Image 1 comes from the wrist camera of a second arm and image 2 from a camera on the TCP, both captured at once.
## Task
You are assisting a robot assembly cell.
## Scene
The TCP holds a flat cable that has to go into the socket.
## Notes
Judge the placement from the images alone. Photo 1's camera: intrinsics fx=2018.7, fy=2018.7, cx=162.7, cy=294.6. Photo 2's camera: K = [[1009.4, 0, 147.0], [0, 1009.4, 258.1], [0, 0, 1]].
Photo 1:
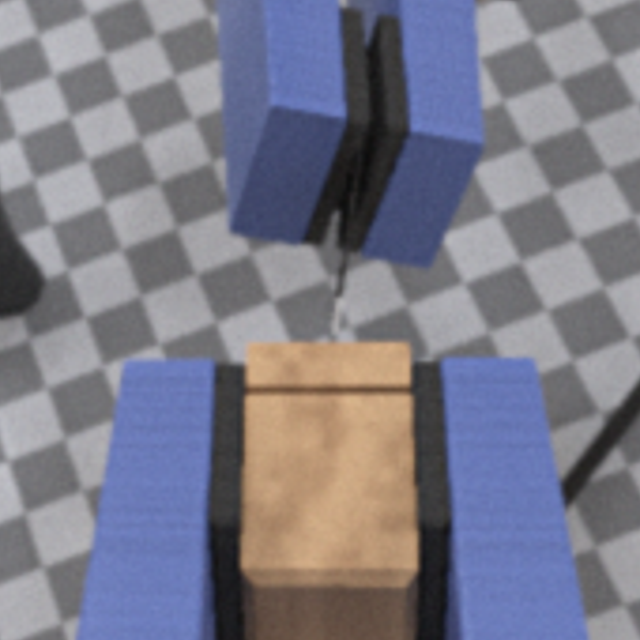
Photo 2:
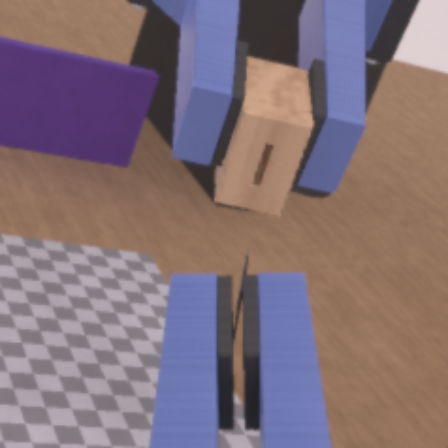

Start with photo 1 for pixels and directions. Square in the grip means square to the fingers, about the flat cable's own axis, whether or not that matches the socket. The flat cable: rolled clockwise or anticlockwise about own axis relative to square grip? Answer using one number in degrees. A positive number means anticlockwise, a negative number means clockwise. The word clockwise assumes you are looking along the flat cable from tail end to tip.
-11
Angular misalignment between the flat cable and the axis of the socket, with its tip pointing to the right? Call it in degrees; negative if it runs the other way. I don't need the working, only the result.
-8
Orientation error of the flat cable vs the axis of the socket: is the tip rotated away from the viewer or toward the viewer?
away
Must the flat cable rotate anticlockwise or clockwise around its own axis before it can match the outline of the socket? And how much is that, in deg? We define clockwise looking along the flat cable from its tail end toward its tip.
clockwise, 6°
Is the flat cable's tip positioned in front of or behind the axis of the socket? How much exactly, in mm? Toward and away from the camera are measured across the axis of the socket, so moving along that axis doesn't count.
behind, 12.4 mm
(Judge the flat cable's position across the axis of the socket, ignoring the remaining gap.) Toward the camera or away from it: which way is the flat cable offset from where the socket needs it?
Away
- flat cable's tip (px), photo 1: [331, 351]
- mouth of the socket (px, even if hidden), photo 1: [328, 418]
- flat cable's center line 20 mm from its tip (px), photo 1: [356, 174]
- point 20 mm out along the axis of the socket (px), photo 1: [327, 251]
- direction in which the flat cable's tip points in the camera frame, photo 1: [-0.16, 0.90, -0.40]
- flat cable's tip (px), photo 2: [244, 270]
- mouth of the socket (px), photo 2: [262, 166]
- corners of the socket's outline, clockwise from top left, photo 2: [265, 144], [273, 146], [259, 186], [252, 185]
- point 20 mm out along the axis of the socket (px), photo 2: [264, 225]
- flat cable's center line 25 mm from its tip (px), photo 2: [236, 322]
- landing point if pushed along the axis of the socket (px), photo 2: [244, 215]
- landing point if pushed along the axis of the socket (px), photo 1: [332, 499]
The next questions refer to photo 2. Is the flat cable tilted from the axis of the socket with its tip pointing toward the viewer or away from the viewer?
away
